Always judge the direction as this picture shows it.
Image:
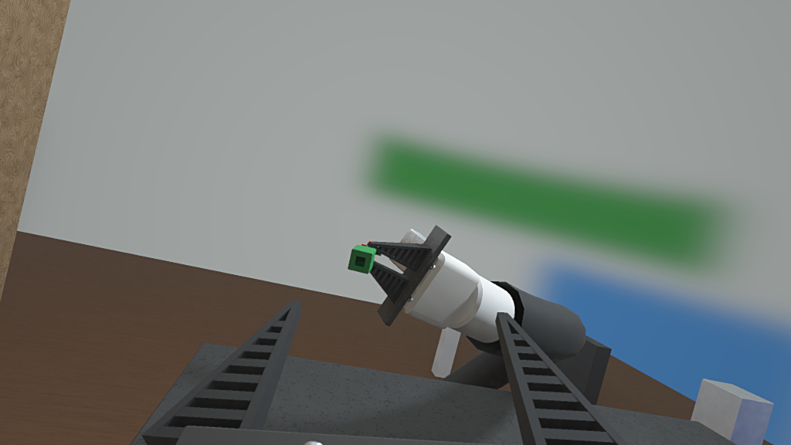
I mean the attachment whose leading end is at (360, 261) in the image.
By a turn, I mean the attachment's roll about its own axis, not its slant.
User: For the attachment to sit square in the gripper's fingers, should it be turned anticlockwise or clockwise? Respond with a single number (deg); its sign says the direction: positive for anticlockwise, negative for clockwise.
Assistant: -21
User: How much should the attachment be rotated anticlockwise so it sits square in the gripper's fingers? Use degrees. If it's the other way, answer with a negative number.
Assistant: -21
